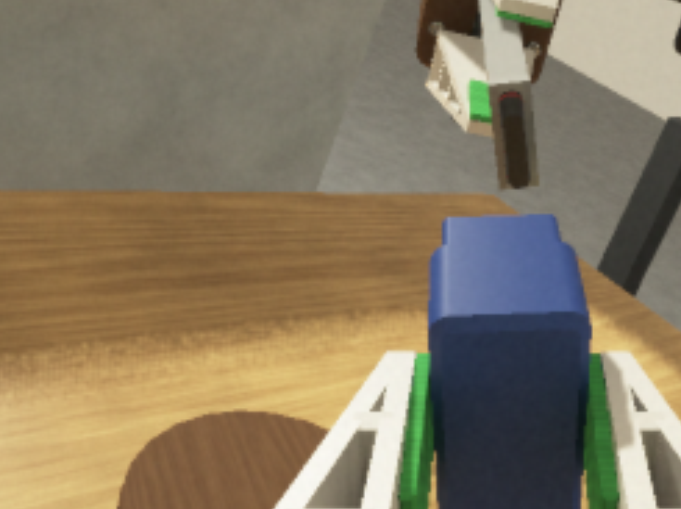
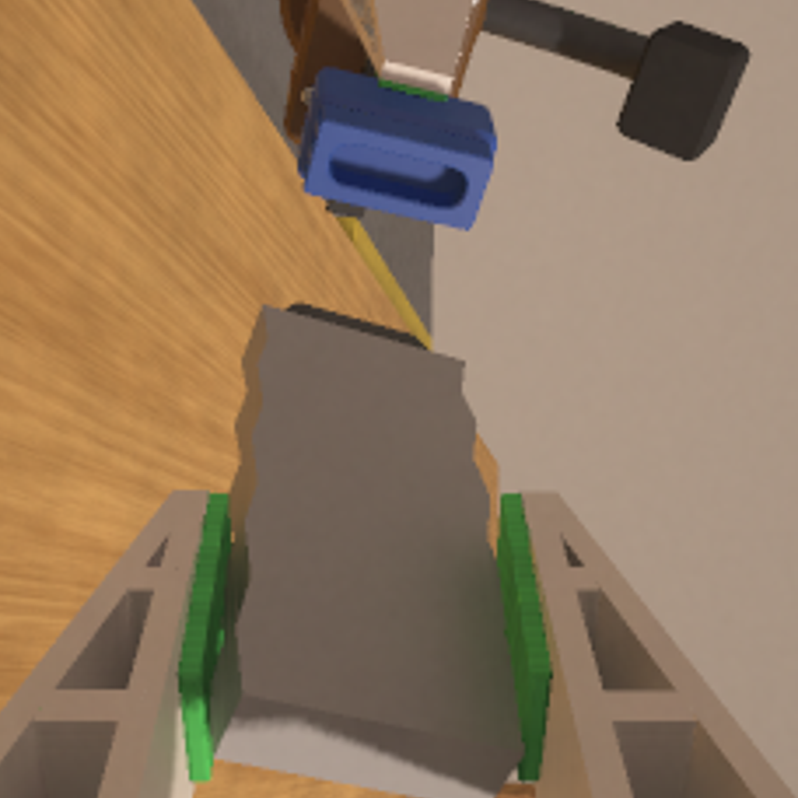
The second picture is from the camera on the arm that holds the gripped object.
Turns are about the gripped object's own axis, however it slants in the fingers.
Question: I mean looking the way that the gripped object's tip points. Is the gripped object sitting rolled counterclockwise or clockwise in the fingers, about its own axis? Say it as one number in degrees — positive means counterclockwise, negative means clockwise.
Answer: -20

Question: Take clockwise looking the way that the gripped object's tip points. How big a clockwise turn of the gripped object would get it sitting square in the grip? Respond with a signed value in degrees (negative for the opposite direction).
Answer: -20
